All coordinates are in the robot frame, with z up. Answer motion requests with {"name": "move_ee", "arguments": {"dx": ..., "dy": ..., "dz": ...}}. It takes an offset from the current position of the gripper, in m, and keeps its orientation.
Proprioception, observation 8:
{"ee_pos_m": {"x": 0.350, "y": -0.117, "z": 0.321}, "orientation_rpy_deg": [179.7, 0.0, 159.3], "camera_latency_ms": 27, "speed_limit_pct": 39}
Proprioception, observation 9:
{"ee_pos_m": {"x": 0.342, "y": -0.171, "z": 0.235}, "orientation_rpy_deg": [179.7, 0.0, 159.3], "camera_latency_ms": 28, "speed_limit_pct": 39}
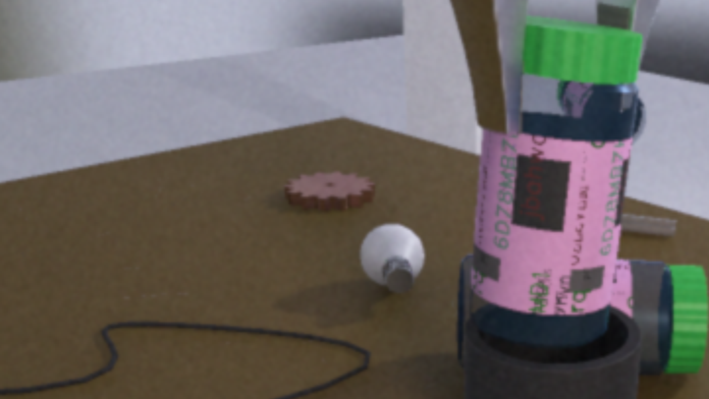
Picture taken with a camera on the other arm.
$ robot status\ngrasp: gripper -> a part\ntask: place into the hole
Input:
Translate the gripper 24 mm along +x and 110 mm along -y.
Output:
{"name": "move_ee", "arguments": {"dx": 0.024, "dy": -0.110, "dz": 0.000}}
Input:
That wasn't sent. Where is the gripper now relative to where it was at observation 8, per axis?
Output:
{"x": -0.008, "y": -0.054, "z": -0.086}
